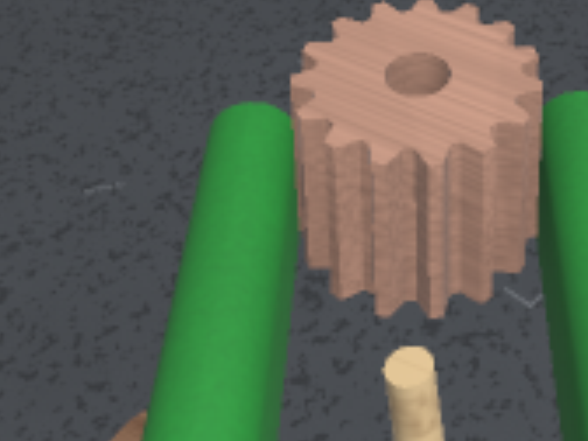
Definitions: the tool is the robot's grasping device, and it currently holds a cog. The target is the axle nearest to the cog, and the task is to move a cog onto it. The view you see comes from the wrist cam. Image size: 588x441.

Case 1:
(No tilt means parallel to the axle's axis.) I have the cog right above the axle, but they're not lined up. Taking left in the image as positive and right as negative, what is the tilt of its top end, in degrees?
-5°

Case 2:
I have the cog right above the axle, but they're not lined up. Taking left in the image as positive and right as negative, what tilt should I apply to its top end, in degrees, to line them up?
5°

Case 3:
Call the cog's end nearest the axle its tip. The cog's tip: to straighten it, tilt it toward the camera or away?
Toward, by 6°.

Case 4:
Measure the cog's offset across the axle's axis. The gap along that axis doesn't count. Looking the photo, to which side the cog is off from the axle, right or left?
Right

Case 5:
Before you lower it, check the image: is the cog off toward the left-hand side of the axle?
No

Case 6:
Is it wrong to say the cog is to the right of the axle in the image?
No
